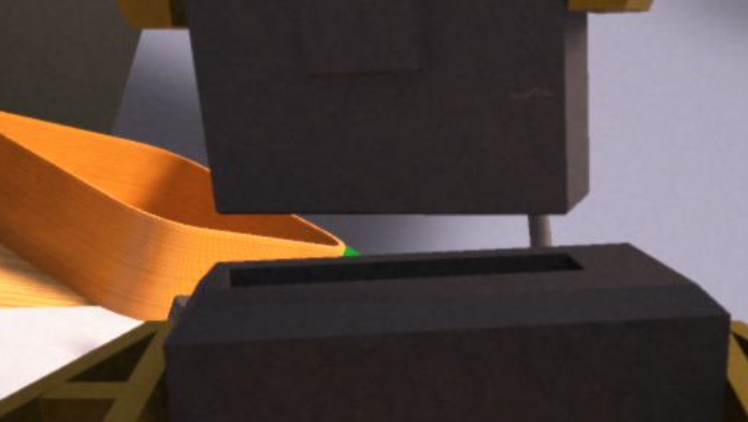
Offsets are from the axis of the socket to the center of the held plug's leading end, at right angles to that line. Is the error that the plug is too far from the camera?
No
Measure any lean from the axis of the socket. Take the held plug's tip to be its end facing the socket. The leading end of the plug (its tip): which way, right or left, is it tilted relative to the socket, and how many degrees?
Right, 2°
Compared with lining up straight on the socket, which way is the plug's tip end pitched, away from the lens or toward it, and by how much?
Away from the lens, 3°
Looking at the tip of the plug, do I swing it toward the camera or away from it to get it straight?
Toward
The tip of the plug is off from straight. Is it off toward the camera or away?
away
